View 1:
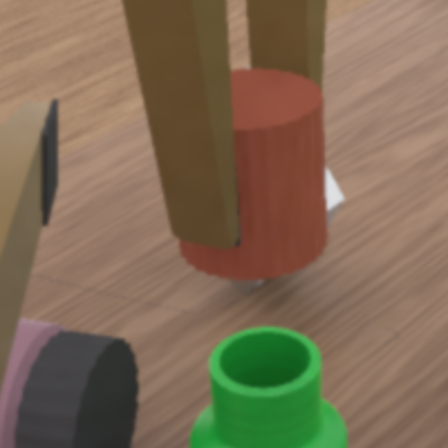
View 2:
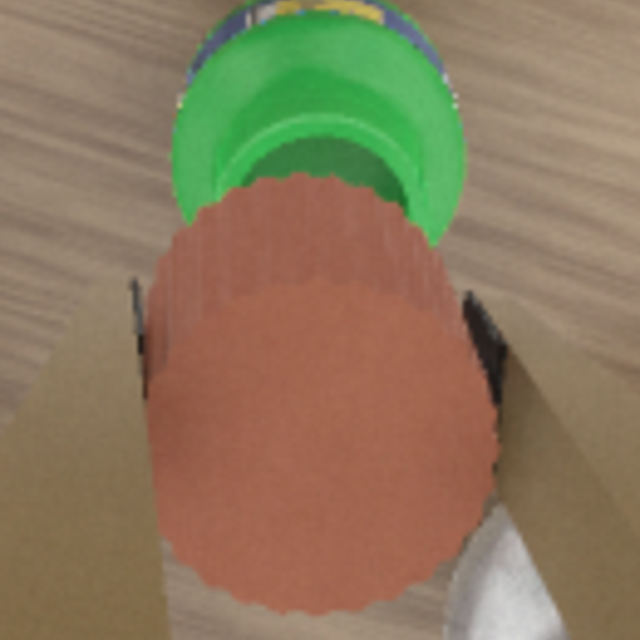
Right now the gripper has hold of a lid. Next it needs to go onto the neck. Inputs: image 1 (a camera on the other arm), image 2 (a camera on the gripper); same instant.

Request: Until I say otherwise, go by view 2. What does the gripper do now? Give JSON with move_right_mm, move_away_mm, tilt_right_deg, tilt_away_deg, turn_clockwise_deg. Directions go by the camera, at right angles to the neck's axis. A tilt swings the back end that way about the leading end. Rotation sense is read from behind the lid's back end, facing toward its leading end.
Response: {"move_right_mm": 2.2, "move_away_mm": 0.3, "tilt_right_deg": -2, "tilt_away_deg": 2, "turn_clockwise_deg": 0}

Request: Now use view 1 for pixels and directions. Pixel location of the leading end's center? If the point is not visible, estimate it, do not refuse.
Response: [253, 242]

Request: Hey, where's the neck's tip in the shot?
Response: [265, 359]

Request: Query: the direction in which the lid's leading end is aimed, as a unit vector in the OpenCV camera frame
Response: [0.02, 0.88, 0.47]

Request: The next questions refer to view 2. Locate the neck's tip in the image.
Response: [320, 222]

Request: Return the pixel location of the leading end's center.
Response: [299, 324]

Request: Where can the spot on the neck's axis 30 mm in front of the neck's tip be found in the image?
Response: [325, 335]

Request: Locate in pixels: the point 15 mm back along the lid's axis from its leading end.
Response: [308, 387]

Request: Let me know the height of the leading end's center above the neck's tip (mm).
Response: 28

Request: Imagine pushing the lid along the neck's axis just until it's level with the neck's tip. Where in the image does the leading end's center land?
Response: [298, 220]

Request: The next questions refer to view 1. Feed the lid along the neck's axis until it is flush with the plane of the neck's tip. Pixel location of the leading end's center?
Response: [259, 365]
